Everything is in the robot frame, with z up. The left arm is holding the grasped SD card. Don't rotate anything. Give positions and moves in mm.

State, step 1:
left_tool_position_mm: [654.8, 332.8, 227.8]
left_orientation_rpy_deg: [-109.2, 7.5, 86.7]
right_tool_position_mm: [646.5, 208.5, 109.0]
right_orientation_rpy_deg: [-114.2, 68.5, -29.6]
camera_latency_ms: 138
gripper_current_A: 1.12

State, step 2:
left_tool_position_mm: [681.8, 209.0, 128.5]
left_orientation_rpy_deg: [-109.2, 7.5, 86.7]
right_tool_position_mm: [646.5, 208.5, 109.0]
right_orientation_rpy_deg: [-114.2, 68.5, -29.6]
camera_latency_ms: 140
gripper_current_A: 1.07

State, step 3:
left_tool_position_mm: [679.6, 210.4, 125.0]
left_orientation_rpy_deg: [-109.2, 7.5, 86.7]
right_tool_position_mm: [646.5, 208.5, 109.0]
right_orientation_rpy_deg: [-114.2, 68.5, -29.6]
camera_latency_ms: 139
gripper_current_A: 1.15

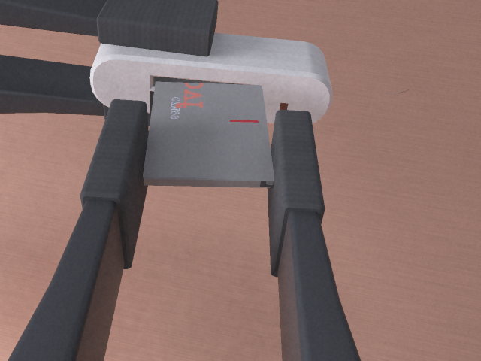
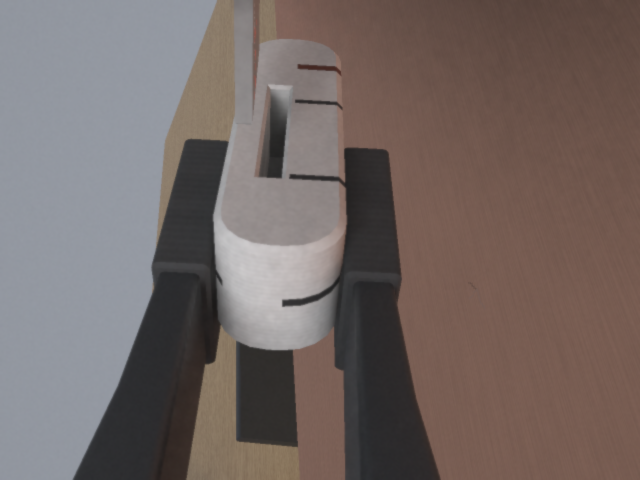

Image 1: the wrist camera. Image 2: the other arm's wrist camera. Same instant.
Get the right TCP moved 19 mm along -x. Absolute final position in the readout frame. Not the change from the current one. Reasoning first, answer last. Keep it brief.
Now at [646.5, 208.5, 109.0]
Move by [-19.0, 0.0, 0.0]
x: 646.5 - 19.0 = 627.5
y: 208.5 + 0.0 = 208.5
z: 109.0 + 0.0 = 109.0
Final answer: [627.5, 208.5, 109.0]
